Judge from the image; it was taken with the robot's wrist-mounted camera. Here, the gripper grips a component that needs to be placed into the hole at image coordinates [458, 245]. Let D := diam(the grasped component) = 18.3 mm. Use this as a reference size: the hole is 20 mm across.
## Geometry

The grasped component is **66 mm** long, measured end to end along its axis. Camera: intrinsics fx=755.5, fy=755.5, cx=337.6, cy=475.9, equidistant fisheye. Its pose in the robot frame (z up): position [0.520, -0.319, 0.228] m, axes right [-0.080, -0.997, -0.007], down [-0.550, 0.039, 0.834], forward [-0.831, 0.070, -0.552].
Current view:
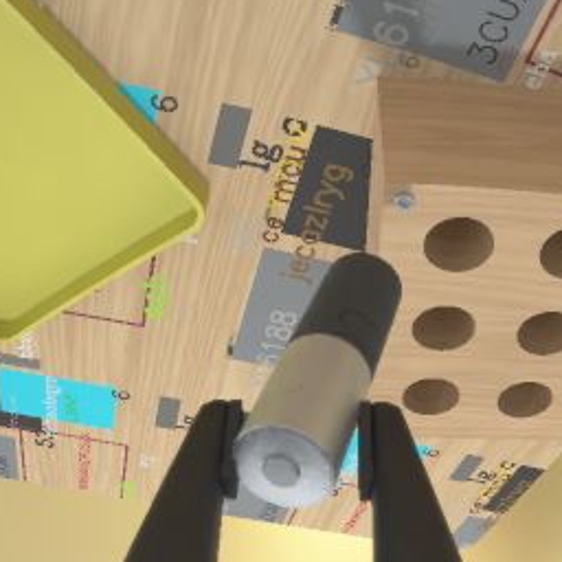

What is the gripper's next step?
Tilt the component's rear end 11 degrees right and 16 degrees to the far side, pivoting on its tip. Move the component 25 mm right and 18 mm to the far side. Then push it straight in.
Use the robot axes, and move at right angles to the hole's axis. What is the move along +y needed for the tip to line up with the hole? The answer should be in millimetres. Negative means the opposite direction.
-26
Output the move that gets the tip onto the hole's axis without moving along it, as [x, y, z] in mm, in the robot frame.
[-15.8, -26.2, 0.0]
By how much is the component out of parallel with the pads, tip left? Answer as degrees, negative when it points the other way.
-13
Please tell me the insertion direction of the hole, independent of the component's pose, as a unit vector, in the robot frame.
[0.00, 0.00, -1.00]
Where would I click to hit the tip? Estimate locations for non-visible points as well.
[363, 287]
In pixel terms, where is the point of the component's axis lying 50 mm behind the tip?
[306, 415]
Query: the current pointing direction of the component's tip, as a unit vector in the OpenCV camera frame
[0.23, -0.66, 0.72]
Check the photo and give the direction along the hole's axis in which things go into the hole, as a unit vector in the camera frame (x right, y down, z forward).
[0.01, -0.83, 0.55]
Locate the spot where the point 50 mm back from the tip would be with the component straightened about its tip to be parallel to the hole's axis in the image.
[367, 465]
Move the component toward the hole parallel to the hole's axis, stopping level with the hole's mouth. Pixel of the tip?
[361, 203]
